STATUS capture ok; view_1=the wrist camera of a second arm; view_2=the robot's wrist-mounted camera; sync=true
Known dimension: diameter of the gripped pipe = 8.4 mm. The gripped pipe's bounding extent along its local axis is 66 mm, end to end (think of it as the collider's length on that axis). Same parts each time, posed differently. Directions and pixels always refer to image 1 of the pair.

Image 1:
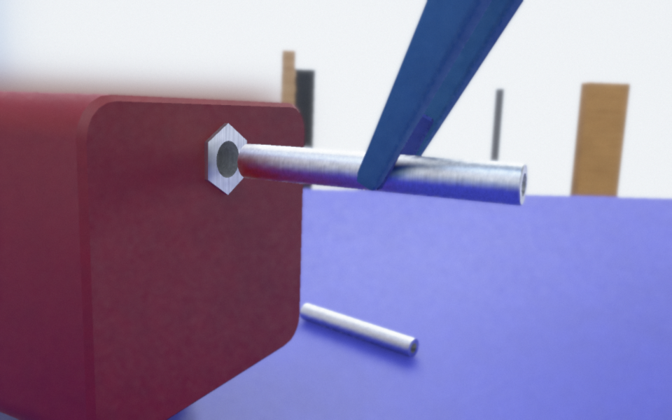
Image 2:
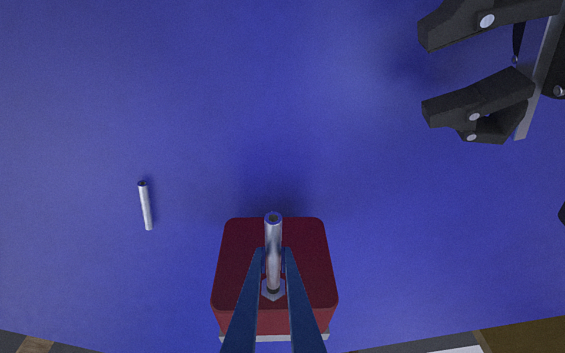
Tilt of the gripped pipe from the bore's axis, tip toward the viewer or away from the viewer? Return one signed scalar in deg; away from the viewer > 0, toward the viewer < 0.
0
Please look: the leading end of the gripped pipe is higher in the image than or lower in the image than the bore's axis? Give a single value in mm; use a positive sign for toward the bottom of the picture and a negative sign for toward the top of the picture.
0.0
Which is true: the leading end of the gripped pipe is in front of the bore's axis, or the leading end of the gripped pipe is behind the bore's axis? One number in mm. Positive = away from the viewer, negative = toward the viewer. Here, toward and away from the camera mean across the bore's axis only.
0.0
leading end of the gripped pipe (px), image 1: (247, 161)
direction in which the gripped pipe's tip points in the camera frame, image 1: [-0.89, -0.11, 0.44]

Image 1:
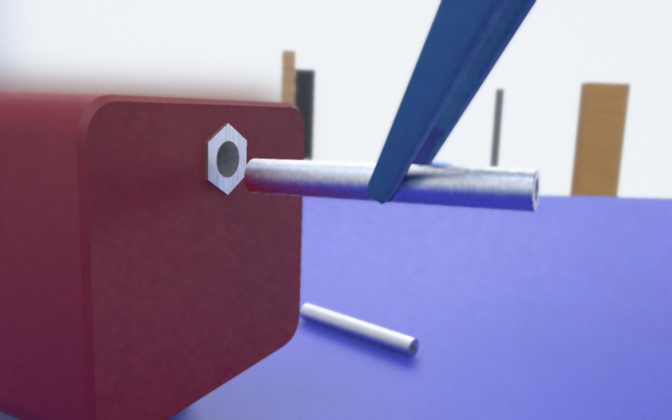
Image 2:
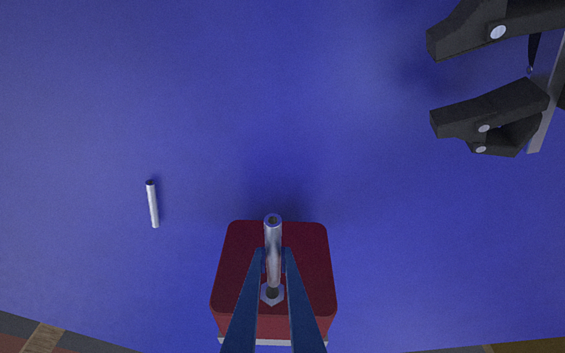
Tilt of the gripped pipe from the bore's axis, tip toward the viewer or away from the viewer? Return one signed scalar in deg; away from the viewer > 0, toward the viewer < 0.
0
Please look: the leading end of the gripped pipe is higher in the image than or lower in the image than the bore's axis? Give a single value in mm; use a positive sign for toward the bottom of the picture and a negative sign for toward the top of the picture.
+3.5
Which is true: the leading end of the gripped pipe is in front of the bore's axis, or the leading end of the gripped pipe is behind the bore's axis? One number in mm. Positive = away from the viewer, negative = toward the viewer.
-0.4
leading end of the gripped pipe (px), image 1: (254, 175)
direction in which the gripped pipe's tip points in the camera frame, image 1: [-0.89, -0.07, 0.44]
